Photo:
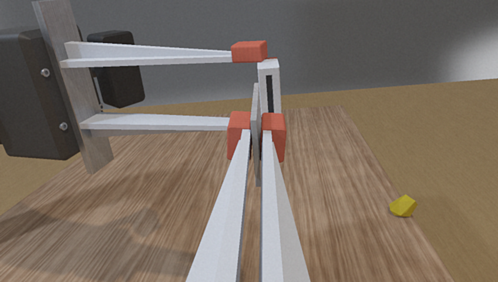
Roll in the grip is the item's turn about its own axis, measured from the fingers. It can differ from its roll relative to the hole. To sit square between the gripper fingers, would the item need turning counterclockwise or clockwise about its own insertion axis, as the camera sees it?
Clockwise
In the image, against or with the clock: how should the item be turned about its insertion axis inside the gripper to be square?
with the clock
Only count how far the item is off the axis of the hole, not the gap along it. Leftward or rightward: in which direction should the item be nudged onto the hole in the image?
Rightward
